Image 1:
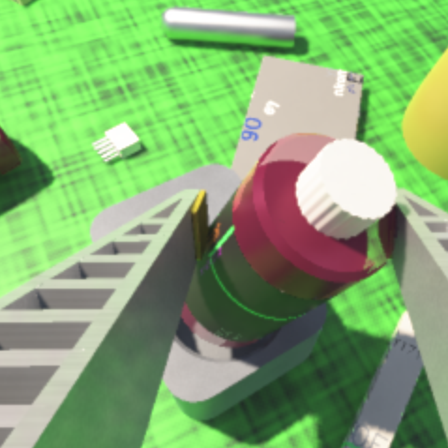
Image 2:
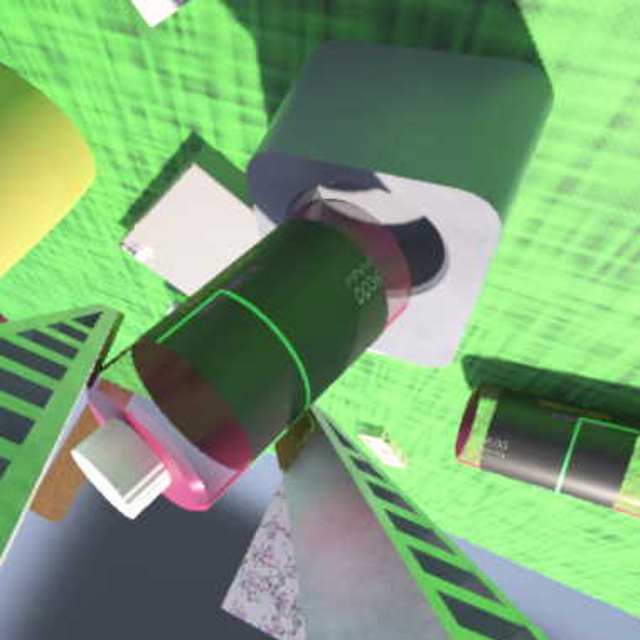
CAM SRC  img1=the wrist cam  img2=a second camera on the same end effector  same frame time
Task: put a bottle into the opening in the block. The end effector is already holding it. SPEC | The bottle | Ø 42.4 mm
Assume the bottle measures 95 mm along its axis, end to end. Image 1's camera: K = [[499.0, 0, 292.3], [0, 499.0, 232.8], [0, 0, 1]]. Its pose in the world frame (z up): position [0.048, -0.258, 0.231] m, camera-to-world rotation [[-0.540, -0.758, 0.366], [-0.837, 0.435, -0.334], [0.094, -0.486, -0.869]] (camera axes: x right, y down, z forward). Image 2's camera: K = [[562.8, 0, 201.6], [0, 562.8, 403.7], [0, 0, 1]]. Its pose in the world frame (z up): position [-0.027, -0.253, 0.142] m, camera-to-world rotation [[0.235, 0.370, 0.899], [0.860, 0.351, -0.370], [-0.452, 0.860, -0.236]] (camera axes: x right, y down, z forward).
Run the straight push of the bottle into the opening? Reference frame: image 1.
No. Swing the bottle's back end 19° left and 6° away from the camera, pivoting on its leading end. Then push it straight in.

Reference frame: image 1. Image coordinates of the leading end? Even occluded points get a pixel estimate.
[227, 294]

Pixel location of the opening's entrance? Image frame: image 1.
[225, 300]

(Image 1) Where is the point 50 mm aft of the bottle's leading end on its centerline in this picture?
[280, 247]

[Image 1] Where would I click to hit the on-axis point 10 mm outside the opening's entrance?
[224, 290]

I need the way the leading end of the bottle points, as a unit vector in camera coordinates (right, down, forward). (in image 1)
[-0.43, 0.38, 0.82]

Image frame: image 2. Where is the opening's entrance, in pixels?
[361, 246]

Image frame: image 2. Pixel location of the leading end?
[349, 262]

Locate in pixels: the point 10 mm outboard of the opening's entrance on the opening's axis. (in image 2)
[348, 273]

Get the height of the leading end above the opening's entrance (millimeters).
6.8 mm

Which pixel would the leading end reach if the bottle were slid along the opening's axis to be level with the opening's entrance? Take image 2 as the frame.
[358, 244]

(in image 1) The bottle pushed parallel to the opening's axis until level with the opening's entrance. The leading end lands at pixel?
[228, 300]

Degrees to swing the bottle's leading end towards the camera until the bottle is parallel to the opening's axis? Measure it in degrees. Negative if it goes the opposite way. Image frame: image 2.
10

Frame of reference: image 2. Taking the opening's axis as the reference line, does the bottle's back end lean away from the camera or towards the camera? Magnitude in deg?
Towards, 10°
